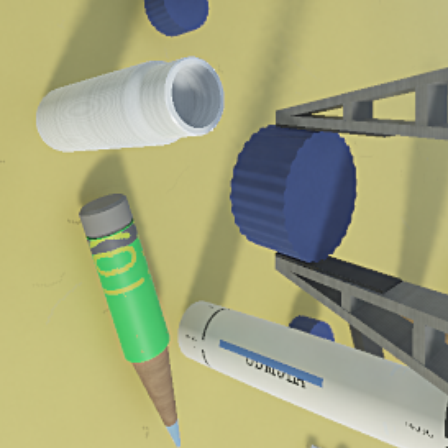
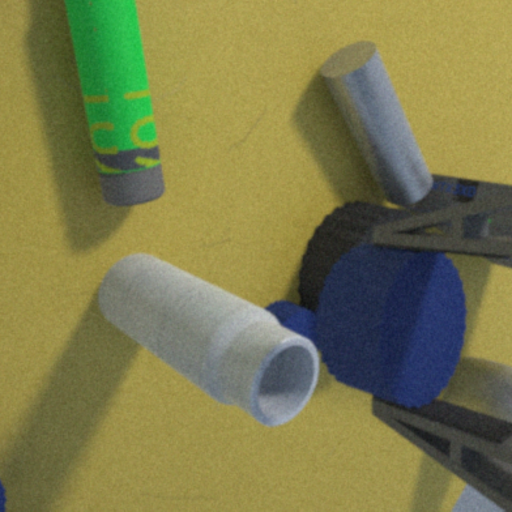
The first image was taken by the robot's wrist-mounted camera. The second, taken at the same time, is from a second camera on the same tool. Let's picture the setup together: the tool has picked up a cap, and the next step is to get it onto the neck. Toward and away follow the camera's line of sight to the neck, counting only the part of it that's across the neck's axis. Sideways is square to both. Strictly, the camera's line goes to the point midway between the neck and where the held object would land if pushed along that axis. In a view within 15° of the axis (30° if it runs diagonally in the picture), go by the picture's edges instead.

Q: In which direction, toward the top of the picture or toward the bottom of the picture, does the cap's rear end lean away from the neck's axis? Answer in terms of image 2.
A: Up
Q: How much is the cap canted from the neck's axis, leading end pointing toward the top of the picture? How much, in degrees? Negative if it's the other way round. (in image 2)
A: -7
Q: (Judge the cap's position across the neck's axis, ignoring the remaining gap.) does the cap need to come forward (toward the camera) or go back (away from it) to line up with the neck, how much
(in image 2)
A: back, 10.9 mm
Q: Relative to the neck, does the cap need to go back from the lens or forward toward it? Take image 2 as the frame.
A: Back from the lens, 10.9 mm.
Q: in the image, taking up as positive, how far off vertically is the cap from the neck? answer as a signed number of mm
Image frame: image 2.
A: +17.2 mm
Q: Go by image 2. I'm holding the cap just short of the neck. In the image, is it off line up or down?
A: up
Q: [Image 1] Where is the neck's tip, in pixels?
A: x=197, y=95
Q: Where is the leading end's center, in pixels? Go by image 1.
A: x=271, y=183
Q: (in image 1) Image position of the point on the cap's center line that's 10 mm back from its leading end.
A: x=313, y=192
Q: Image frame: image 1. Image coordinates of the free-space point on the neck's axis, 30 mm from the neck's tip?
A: x=303, y=76
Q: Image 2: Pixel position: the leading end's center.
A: x=364, y=314
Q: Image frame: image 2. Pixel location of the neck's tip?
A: x=287, y=381
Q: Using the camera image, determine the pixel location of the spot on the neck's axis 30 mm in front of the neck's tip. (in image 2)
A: x=411, y=456
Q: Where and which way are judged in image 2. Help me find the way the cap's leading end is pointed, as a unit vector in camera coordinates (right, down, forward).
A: [-0.69, -0.01, 0.73]
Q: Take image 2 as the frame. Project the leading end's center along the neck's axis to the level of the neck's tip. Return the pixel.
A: x=292, y=285
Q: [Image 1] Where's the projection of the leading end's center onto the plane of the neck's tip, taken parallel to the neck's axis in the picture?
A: x=210, y=182
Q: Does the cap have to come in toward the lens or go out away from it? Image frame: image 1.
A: in
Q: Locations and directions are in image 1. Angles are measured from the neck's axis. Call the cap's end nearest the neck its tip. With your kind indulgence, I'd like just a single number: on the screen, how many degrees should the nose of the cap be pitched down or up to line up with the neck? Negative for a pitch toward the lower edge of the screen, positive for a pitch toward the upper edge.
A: -8°
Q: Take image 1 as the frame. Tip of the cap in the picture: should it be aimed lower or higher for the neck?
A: lower
